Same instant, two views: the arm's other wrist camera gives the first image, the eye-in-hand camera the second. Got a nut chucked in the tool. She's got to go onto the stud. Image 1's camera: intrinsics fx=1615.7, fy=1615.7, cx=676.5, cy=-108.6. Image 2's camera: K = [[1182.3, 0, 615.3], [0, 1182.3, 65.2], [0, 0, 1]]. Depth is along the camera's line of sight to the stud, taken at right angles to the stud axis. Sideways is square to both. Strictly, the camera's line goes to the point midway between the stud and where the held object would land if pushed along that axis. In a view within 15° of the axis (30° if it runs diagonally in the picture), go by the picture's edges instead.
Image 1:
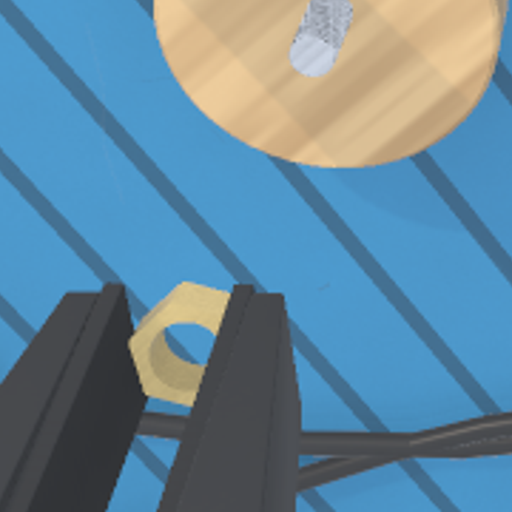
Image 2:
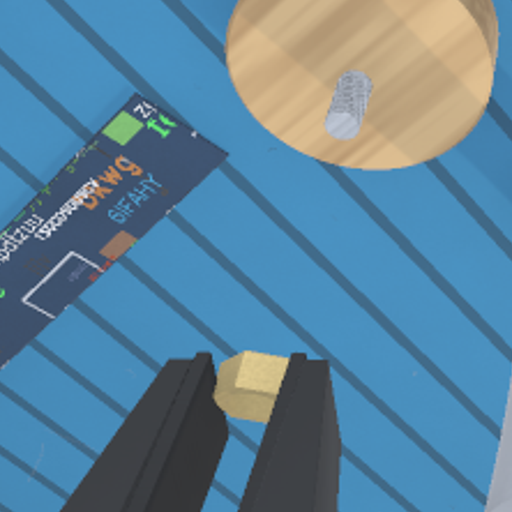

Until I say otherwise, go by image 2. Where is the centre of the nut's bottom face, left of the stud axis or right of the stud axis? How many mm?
0 mm
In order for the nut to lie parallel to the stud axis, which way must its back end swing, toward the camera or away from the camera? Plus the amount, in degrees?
14 degrees toward
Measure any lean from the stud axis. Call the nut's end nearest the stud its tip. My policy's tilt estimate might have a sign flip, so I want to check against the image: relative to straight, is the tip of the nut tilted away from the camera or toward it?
The tip is tilted toward the camera.
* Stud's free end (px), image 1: (311, 57)
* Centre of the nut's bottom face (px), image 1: (200, 331)
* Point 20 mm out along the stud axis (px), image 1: (274, 149)
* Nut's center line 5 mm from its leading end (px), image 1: (187, 356)
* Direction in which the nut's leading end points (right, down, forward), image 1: [-0.04, -0.20, 0.98]
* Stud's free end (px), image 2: (341, 127)
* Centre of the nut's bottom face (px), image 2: (264, 369)
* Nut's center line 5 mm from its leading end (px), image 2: (254, 405)
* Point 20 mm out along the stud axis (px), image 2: (315, 208)
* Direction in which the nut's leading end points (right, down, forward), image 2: [0.06, -0.76, 0.65]
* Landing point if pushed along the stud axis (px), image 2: (341, 126)
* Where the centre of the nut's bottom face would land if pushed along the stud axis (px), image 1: (311, 57)
